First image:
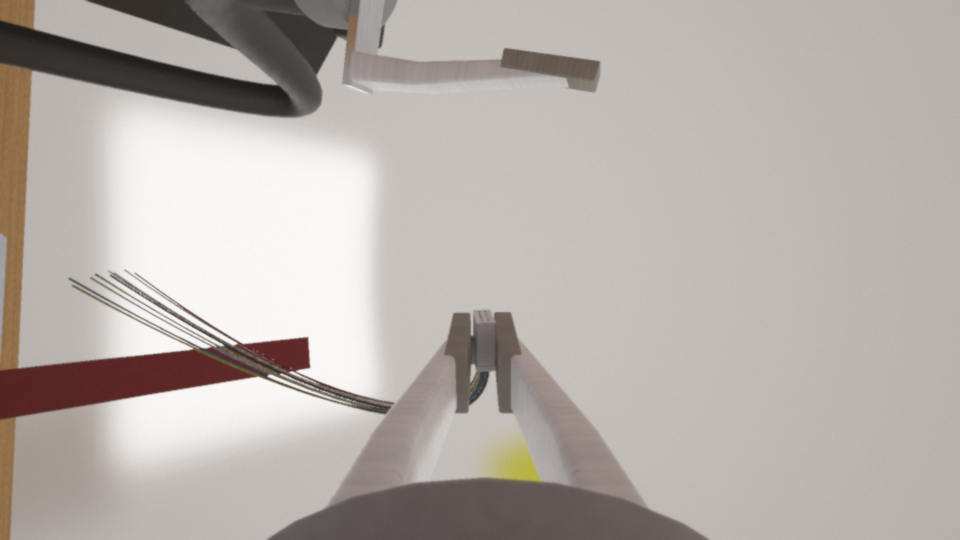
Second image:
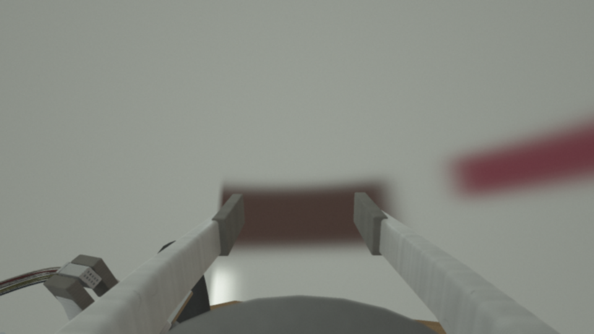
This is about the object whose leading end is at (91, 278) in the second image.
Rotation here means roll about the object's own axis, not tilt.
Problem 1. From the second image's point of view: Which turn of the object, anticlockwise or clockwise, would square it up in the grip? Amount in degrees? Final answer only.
Clockwise, 6.1°

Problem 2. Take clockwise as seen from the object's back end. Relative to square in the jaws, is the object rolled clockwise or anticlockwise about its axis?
Clockwise
